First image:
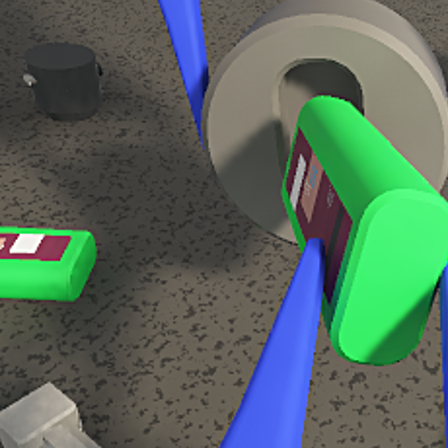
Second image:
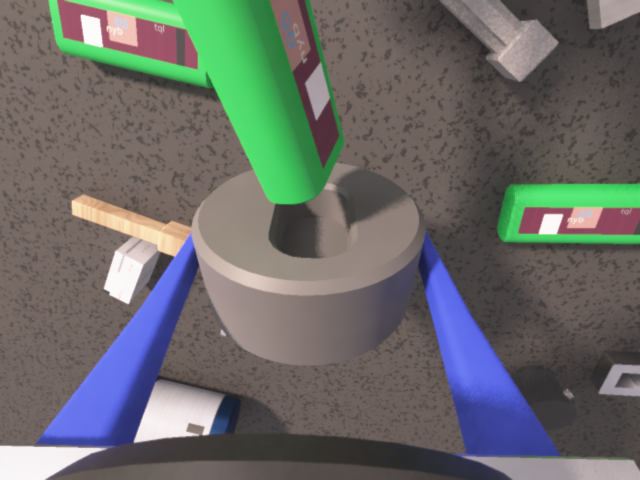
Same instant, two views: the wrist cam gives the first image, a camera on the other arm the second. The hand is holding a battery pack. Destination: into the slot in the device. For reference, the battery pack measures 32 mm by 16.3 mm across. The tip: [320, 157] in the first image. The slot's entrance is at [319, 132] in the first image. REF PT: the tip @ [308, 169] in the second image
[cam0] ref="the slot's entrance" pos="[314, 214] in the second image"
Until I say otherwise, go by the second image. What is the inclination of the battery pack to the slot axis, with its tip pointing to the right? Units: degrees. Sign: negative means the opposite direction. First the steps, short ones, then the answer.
Tip at [308, 169]
30 mm back along its center line: [269, 55]
If it were straight, that would be at [307, 46]
The difference has a component of 37.7 px to the left
At about 4.51 px/mm, that's 37.7 / 4.51 = 8.4 mm
Its rear end leans asin(8.4 / 30) = 16° that way, so its tip points to the right
Final answer: 16

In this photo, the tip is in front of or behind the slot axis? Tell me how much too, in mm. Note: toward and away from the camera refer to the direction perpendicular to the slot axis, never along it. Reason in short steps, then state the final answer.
The second image: tip at [308, 169], slot at [314, 214]
The first image: tip at [320, 157], slot at [319, 132]
Let g be the gap along the axis, d the offset away from the second image's camera, and s the offset to the right in the second image
s ≈ -1.5 mm
In the second image it looks 12.5 mm out along the axis: 0.84 g + 0.54 d = 12.5
In the first image it looks 6.2 mm out along the axis: 0.38 g + 0.86 d + 0.34 s = 6.2
Solving: g = 13.8 mm, d = 1.7 mm
Final answer: Behind, 1.7 mm

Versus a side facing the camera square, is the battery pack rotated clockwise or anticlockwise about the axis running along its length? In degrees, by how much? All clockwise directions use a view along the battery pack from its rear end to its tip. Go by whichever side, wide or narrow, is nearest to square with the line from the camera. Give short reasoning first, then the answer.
Across its tip, its midline runs from [286, 170] to [332, 168]
Square to the camera, that would run from [285, 177] to [332, 160]
So it's rolled about 29° clockwise
Final answer: Clockwise, 29°

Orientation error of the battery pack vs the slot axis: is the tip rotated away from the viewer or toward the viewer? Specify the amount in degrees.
Away, 7°

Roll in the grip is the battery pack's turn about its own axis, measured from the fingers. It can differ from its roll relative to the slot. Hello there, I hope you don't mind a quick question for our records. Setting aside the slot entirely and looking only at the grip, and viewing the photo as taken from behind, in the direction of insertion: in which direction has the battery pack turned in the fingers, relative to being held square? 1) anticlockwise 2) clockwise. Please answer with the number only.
2

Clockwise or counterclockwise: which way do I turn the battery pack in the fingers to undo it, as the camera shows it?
counterclockwise

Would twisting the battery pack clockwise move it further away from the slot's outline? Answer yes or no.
Yes

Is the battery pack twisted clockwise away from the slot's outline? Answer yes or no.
Yes

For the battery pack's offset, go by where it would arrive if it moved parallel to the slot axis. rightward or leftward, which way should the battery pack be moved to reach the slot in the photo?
rightward

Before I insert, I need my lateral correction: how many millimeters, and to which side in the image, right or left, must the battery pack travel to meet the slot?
1.5 mm, right

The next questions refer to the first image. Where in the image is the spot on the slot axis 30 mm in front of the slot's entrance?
[305, 178]

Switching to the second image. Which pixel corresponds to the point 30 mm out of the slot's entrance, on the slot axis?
[314, 111]

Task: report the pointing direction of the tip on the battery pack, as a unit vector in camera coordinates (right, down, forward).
[0.27, 0.69, 0.67]

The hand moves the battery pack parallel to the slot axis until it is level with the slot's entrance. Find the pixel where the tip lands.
[309, 211]

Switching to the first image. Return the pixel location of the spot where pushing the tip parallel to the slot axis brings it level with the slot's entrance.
[325, 137]
